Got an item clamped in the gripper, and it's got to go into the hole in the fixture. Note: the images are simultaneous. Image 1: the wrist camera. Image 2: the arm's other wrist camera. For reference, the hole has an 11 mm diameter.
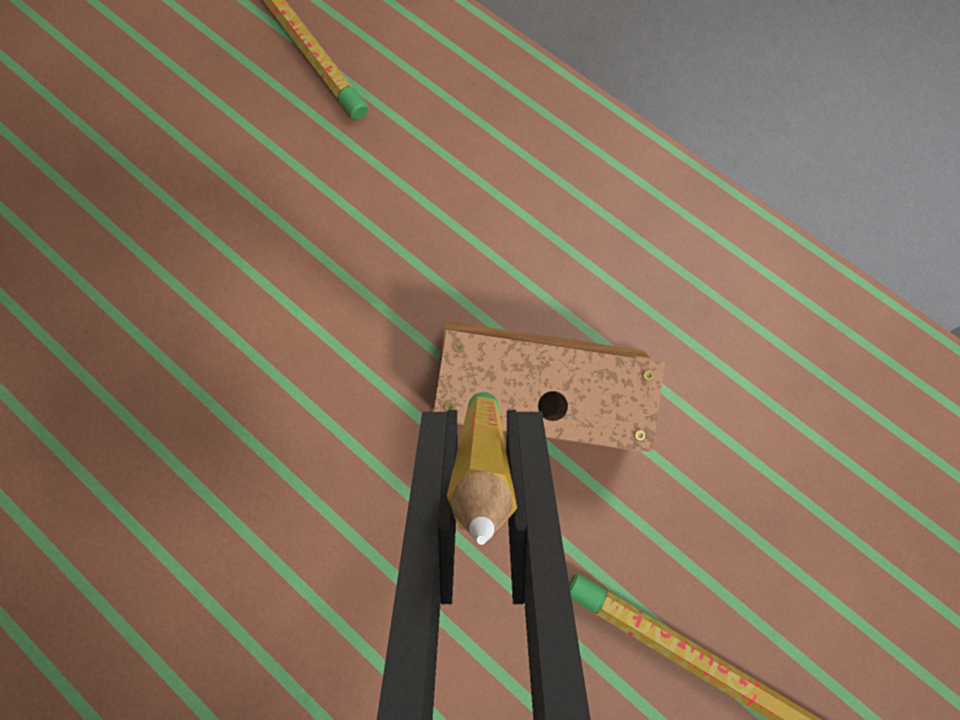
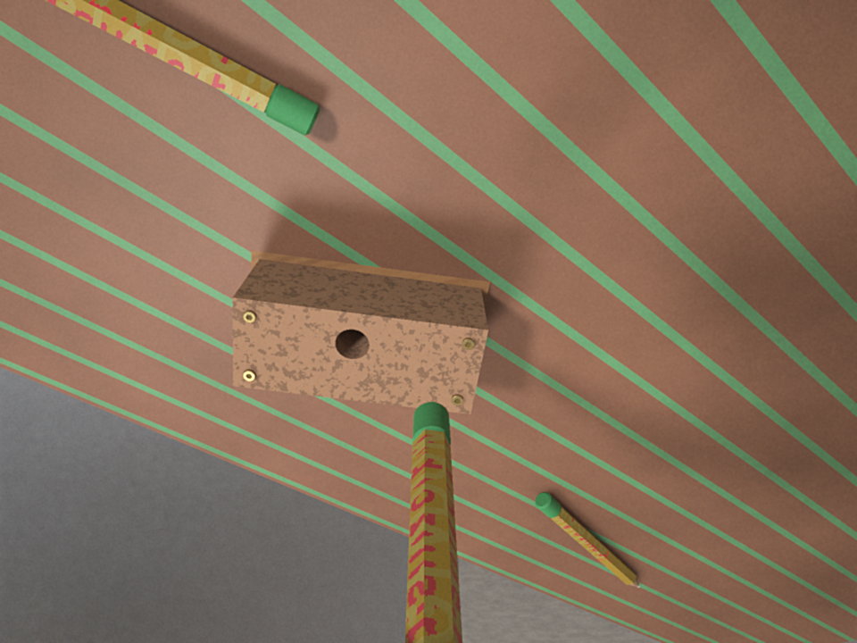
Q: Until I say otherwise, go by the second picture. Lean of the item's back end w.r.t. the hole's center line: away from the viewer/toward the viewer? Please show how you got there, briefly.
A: Leading end at [431, 415]
50 mm back along its center line: [433, 557]
If it were straight, that would be at [431, 569]
The difference has a component of 11.9 px toward the viewer
At about 3.73 px/mm, that's 11.9 / 3.73 = 3.2 mm
Its back end leans asin(3.2 / 50) = 4° that way, so its leading end points away from the viewer
Final answer: Toward
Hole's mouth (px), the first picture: [552, 406]
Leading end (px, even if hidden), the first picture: [483, 406]
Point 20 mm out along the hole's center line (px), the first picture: [559, 408]
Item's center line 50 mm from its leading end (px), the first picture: [483, 430]
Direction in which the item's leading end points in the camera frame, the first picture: [0.01, -0.04, 1.00]
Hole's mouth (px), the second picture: [352, 344]
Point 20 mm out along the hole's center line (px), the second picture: [344, 378]
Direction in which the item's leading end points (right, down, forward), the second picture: [0.00, -0.40, 0.92]
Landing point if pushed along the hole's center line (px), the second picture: [431, 347]
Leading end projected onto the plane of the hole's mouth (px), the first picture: [482, 402]
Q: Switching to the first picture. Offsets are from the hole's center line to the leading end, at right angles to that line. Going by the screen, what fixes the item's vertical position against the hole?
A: Bring it lower
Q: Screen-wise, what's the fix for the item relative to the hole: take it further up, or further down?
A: Take it further down on the screen.
